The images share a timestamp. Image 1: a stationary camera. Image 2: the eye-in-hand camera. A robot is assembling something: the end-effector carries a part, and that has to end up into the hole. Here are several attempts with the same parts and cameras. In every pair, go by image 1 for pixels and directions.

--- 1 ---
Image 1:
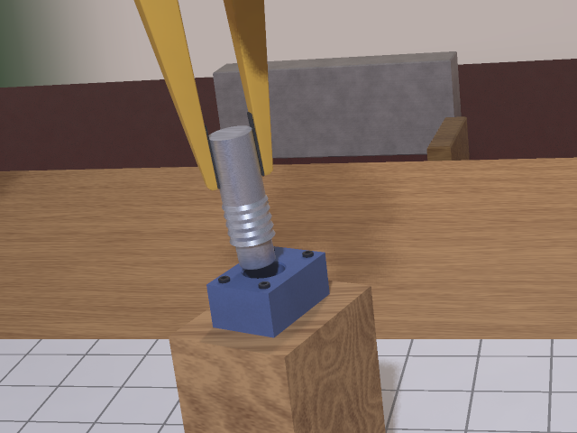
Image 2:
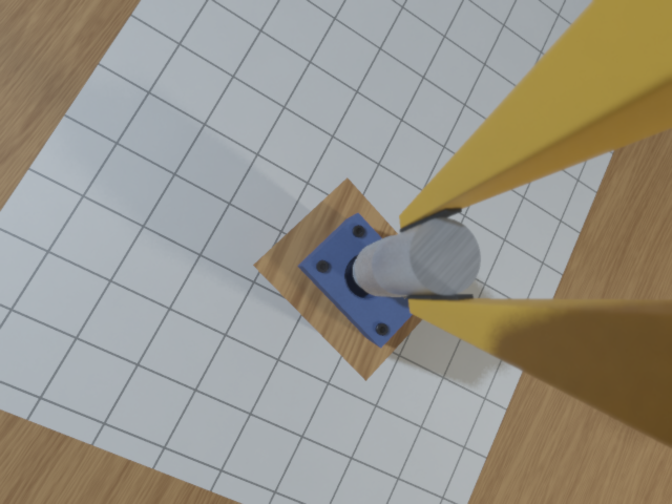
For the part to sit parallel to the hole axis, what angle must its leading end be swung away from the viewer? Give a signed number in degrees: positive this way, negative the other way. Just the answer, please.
-1
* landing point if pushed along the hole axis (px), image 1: (258, 270)

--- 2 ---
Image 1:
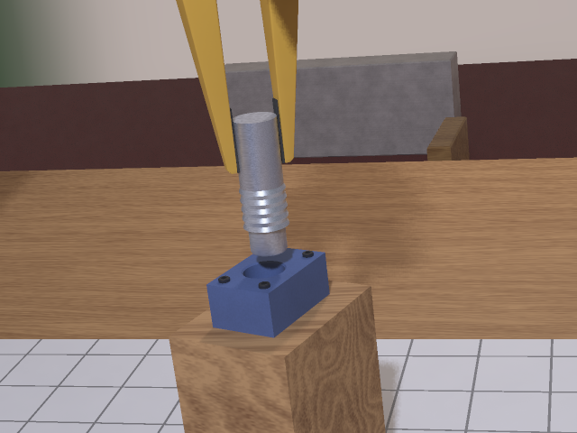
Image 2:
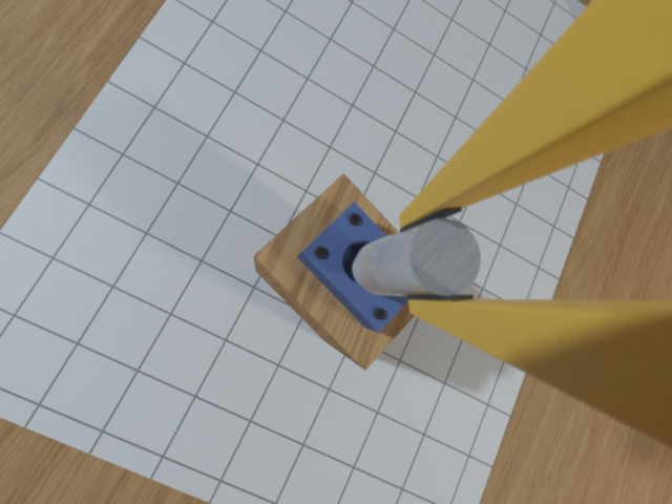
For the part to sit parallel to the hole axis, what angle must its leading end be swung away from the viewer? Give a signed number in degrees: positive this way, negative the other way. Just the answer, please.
0
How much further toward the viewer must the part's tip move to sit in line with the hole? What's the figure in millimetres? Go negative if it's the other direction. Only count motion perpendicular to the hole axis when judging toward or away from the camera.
1
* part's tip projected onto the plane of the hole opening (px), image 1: (271, 267)
